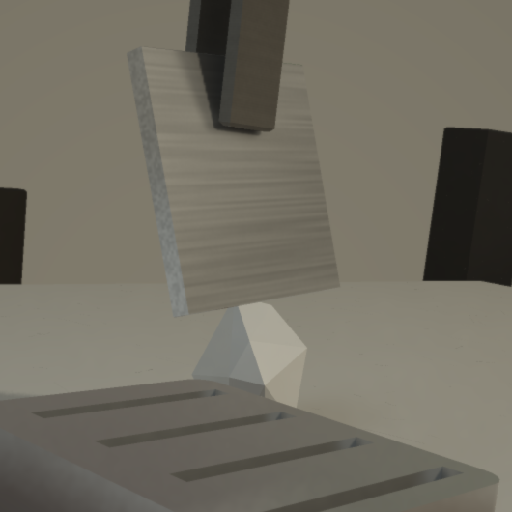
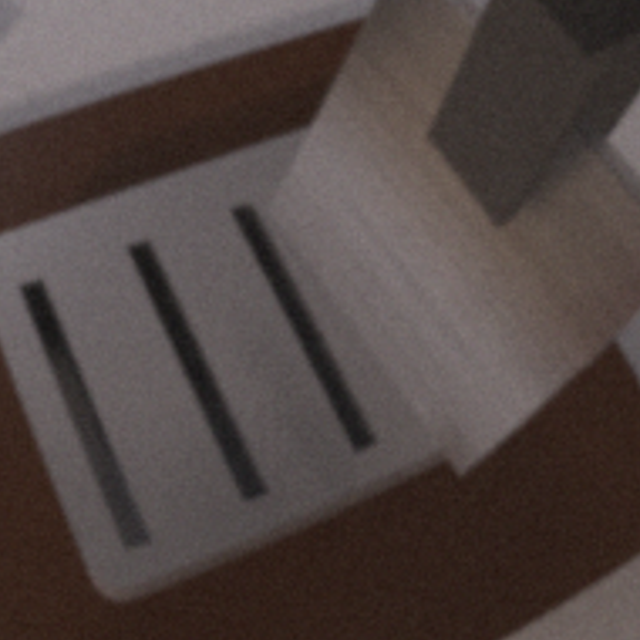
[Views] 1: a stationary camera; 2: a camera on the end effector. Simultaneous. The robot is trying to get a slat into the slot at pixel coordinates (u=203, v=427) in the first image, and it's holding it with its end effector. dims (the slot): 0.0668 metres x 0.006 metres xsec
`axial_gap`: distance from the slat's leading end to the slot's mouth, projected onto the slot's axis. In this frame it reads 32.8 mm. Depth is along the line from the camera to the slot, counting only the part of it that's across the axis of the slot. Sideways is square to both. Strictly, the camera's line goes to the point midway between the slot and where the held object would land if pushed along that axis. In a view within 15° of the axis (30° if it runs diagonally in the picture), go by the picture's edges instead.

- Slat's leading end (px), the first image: (264,301)
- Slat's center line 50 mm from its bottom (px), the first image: (231,114)
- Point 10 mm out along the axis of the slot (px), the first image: (207,390)
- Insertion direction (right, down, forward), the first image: [-0.10, 0.98, 0.20]
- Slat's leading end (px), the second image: (370,332)
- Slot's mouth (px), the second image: (301,320)
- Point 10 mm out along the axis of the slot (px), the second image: (308,303)
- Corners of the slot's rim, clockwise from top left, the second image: (229,209), (251,201), (378,442), (355,453)
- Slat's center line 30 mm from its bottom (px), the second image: (443,234)
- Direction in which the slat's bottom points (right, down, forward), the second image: [-0.23, 0.62, 0.75]
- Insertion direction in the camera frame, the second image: [0.00, 0.48, 0.88]
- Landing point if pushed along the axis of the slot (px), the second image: (337,387)
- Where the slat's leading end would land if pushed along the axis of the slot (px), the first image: (251,420)
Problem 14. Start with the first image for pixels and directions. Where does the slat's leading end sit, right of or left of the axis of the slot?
Right
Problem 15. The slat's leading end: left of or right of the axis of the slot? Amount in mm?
Right, 12 mm
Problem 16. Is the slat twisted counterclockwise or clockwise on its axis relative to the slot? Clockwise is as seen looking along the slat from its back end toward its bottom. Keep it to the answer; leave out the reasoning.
Counterclockwise
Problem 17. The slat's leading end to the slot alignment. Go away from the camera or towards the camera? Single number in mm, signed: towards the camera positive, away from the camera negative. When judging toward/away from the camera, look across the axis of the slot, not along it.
13
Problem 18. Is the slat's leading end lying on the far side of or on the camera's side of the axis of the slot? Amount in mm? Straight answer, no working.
Far side, 13 mm
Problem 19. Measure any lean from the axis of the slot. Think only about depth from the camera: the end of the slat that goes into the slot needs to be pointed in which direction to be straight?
Away from the camera
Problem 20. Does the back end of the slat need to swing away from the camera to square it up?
No
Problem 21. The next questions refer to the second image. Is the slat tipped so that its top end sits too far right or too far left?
right
